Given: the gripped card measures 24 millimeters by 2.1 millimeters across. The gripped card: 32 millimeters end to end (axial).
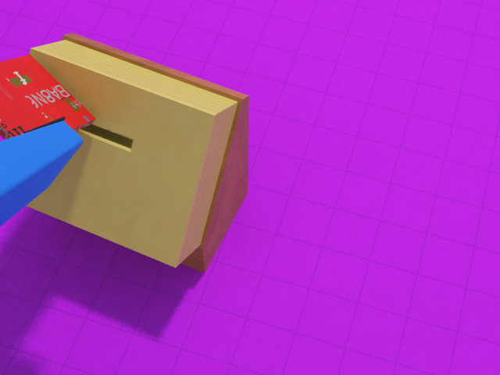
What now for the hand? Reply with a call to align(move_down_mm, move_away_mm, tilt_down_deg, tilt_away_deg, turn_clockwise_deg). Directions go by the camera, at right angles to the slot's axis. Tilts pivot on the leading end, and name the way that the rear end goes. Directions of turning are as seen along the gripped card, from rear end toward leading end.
align(12.2, -2.3, 0, 0, -25)

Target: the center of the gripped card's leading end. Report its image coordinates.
[61, 89]

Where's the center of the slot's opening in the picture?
[89, 129]

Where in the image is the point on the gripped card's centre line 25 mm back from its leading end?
[3, 108]

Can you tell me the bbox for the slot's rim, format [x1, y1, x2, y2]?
[48, 109, 131, 149]

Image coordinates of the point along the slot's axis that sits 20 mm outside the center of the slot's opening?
[47, 147]

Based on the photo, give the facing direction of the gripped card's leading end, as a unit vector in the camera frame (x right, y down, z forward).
[0.33, -0.29, 0.90]

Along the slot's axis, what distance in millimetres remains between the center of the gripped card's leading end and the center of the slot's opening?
1.4 mm

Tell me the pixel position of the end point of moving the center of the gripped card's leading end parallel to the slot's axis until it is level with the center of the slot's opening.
[64, 88]

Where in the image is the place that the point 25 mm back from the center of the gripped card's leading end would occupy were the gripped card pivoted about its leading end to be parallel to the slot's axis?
[3, 108]

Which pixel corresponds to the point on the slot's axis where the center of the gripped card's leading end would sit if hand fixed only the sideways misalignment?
[86, 130]
